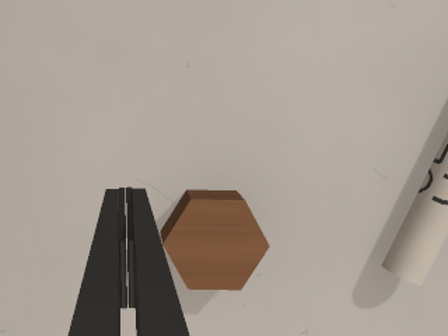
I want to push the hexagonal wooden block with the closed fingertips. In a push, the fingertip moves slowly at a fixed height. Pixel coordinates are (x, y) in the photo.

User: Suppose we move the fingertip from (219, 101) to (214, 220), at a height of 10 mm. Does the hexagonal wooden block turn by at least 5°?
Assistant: No.
